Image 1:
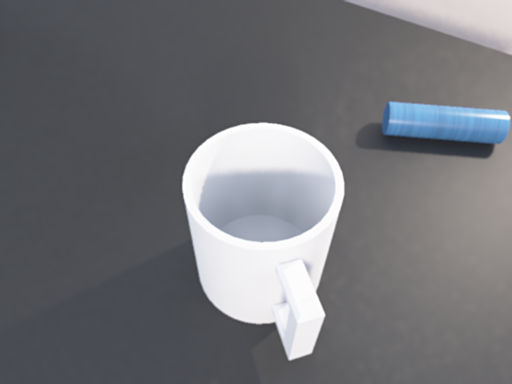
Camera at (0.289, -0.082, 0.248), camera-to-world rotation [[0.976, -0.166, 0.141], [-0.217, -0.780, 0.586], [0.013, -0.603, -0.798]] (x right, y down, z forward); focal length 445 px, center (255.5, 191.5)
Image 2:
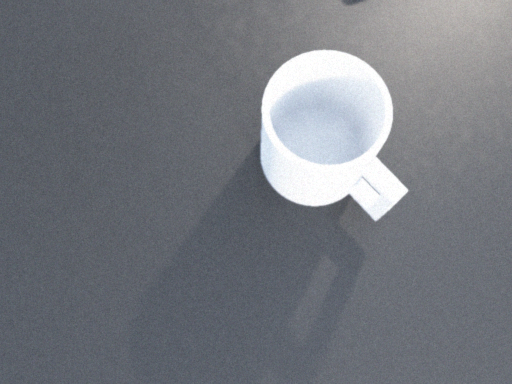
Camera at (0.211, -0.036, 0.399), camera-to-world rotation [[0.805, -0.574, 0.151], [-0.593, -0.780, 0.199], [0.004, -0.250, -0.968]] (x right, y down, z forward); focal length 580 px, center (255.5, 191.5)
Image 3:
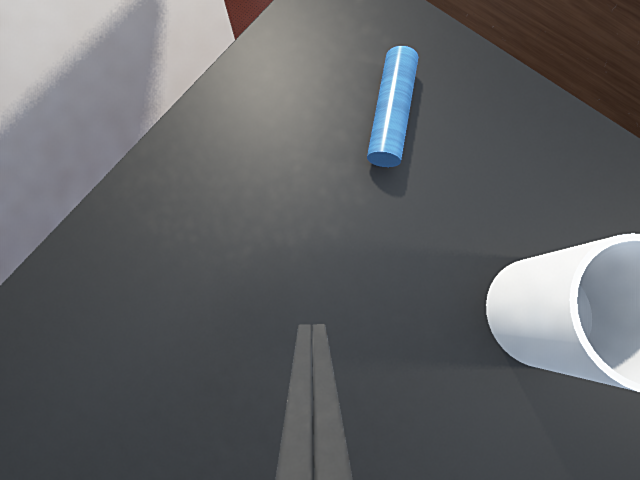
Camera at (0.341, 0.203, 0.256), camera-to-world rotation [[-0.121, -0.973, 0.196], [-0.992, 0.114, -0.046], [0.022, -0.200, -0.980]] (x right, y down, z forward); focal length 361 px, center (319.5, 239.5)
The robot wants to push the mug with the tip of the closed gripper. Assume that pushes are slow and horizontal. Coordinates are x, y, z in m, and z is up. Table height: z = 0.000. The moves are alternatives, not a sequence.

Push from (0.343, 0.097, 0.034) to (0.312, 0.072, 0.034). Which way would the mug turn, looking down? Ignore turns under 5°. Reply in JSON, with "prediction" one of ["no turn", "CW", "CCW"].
{"prediction": "CCW"}

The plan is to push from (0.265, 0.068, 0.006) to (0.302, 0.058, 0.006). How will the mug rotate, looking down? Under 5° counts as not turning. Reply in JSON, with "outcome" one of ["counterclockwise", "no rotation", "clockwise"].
{"outcome": "clockwise"}

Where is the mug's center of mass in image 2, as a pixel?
(324, 144)

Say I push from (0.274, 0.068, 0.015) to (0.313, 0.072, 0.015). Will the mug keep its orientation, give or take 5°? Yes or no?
No

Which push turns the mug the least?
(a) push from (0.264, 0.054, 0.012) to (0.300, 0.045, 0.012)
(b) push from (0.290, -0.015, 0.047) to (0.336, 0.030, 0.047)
(a)

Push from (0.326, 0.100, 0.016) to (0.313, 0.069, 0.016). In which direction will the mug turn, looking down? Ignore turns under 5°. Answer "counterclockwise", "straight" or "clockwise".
counterclockwise
